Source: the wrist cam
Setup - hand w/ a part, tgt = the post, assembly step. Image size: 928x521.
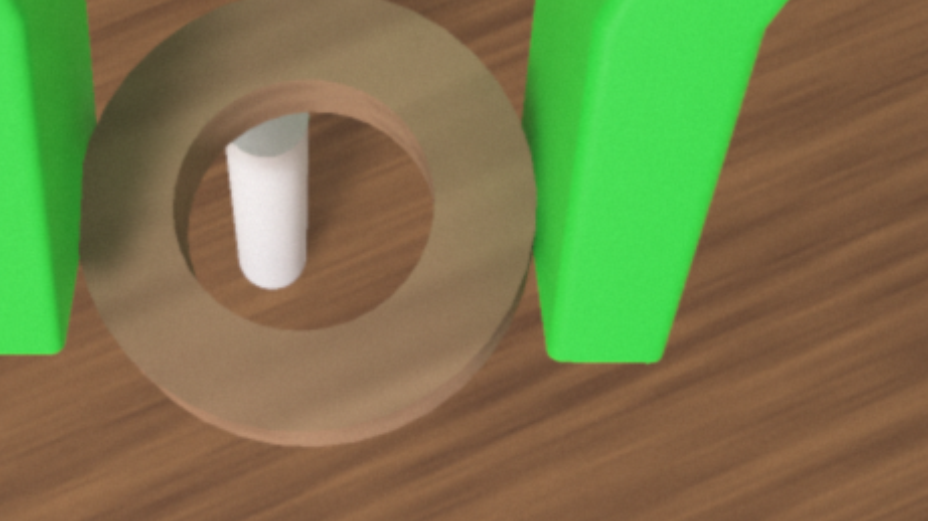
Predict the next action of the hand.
Tilt the part's upper end 6 degrees right, pivoting on its leading end. Move the part 12.6 mm farther from the camera. Then push it straight on.
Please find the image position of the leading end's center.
[311, 229]
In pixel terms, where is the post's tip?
[265, 116]
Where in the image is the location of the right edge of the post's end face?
[308, 116]
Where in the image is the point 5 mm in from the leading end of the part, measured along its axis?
[304, 208]
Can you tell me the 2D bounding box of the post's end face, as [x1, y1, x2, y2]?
[222, 76, 308, 157]
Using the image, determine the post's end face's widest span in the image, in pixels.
86 px
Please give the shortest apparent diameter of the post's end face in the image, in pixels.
80 px
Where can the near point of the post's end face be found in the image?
[266, 157]
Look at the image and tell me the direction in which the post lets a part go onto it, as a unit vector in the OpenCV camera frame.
[0.01, 0.27, 0.96]
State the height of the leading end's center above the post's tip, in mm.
11.7 mm
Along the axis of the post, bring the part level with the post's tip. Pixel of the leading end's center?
[310, 275]
